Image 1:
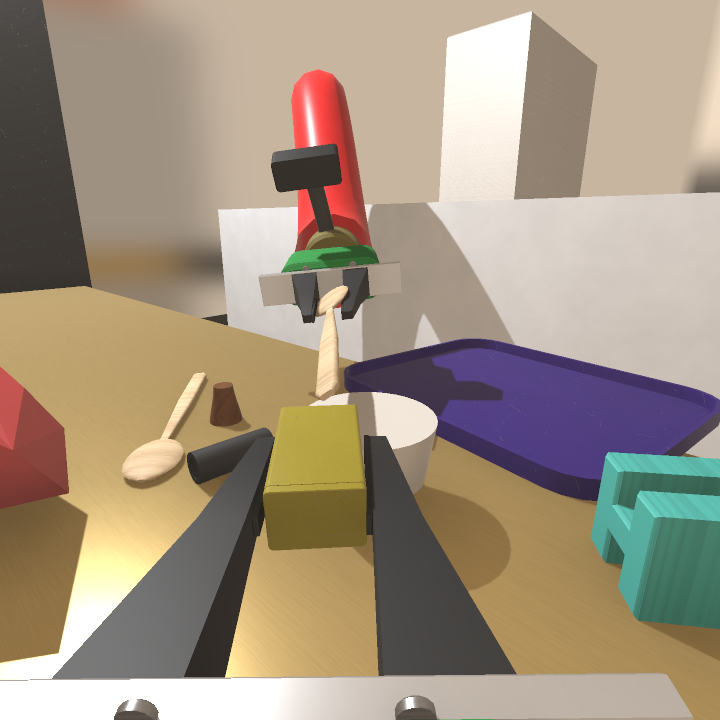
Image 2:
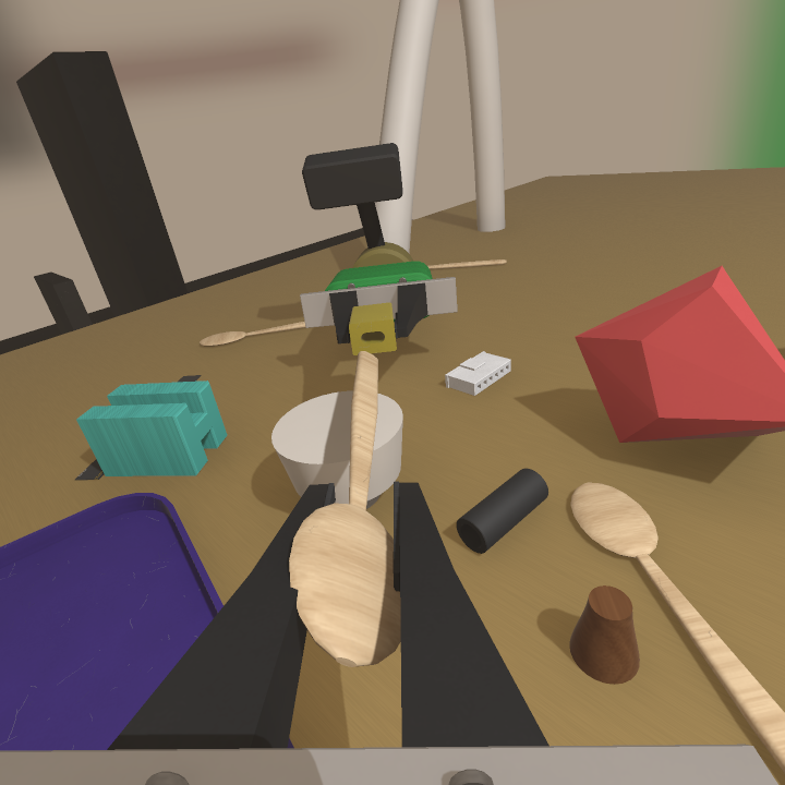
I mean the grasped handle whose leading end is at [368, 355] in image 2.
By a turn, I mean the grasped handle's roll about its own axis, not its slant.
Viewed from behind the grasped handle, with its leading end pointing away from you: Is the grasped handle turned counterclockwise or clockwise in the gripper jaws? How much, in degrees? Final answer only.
Clockwise, 31°
